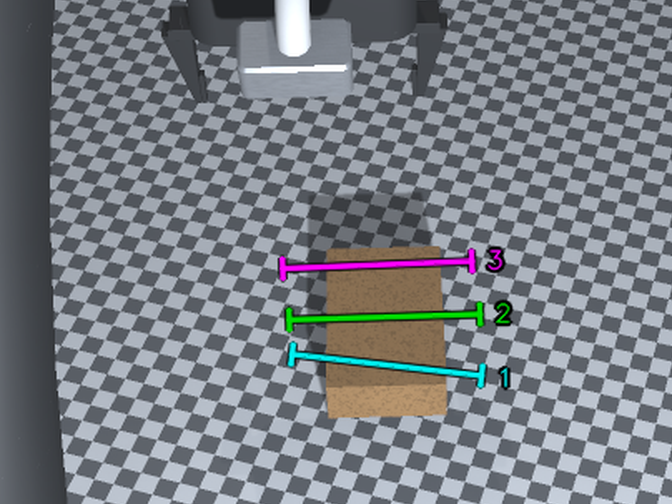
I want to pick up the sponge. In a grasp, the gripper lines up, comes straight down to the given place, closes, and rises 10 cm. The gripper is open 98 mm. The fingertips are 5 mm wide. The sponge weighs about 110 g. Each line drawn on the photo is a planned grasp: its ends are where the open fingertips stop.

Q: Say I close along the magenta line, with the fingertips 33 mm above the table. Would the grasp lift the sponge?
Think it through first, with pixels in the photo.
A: Open fingertips: [282, 268] and [471, 261]
Way in: clear.
Between the pads: nothing. They close 7 mm short of it.
Answer: No
